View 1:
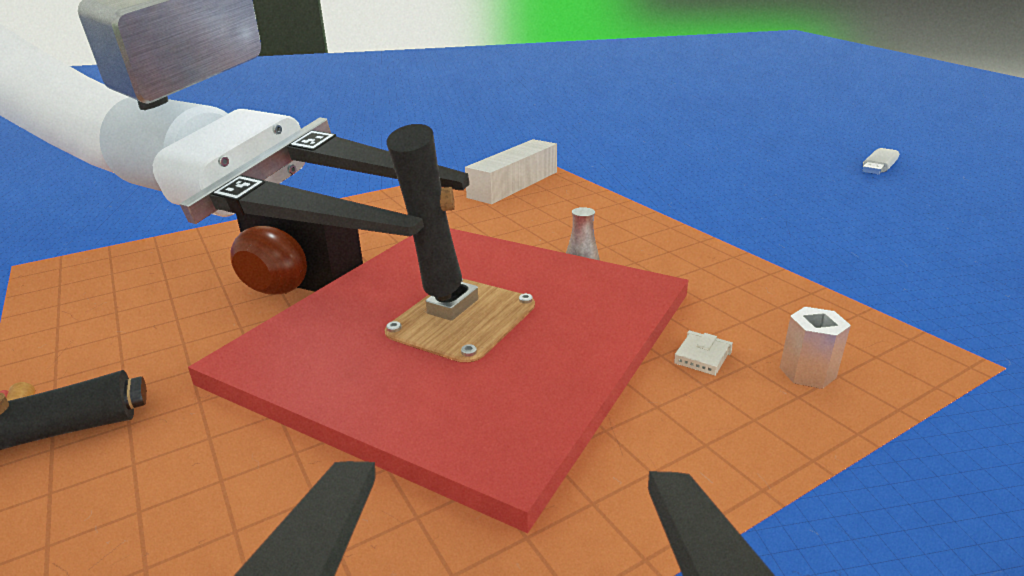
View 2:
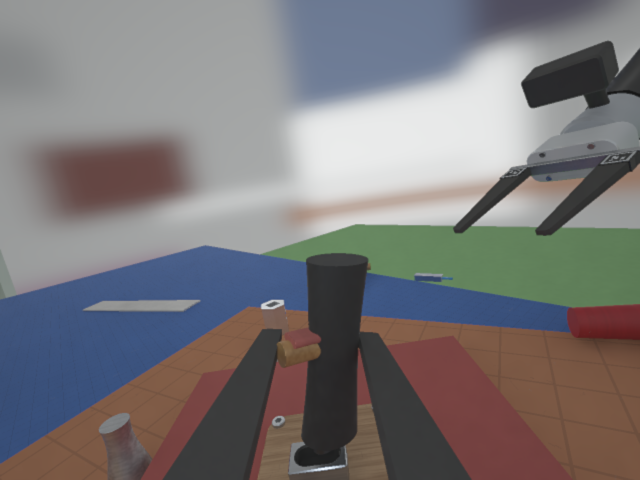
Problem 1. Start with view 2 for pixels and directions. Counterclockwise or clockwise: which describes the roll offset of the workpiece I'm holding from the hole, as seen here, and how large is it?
Counterclockwise, 31°.
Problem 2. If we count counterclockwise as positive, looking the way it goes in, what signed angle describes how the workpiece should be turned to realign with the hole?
-31°
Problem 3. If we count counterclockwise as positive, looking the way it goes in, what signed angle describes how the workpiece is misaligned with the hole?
31°
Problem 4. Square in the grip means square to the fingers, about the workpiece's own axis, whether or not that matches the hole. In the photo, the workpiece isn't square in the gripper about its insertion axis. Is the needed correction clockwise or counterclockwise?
Clockwise
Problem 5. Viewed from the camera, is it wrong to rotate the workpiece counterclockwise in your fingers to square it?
Yes
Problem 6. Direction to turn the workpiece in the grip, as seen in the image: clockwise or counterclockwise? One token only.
clockwise
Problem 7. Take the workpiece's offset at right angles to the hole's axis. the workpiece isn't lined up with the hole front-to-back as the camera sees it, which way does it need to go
back, away from the camera
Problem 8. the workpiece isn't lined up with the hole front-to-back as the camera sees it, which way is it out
forward, toward the camera
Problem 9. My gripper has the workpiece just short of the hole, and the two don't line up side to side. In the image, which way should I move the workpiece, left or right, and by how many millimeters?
Left, 5.3 mm
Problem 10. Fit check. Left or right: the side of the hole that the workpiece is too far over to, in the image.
Right
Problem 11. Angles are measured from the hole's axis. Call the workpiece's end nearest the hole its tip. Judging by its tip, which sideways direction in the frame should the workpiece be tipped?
Right
